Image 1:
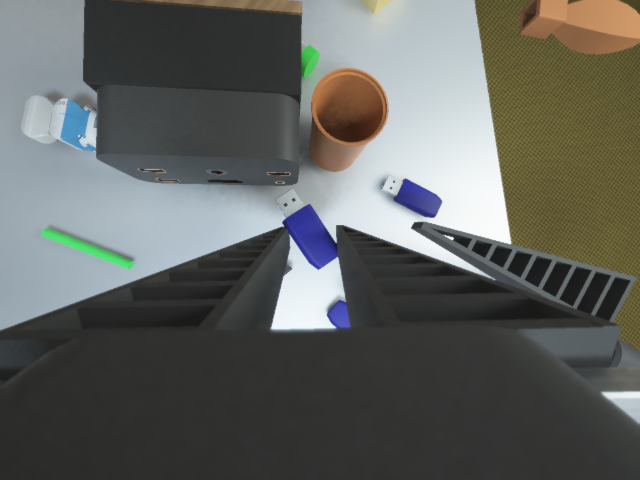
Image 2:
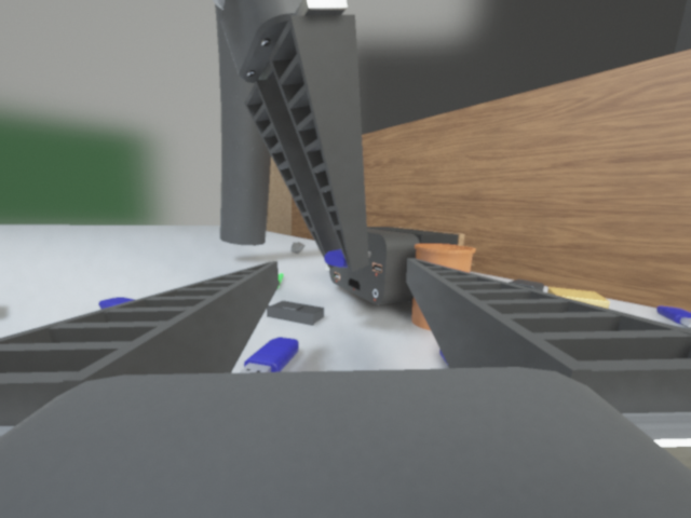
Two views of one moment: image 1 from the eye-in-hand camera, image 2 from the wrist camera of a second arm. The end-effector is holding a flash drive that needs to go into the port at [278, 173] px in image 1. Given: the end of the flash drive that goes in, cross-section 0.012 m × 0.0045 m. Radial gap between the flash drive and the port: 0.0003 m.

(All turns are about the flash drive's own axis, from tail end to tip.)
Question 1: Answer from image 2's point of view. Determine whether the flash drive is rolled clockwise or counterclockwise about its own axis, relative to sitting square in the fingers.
clockwise
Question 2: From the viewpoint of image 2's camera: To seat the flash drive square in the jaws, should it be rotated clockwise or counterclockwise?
counterclockwise
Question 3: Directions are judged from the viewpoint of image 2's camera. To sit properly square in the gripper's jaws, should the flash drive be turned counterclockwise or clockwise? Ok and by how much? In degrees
counterclockwise, 14°
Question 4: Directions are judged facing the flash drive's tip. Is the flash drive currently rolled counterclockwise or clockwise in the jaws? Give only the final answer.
counterclockwise
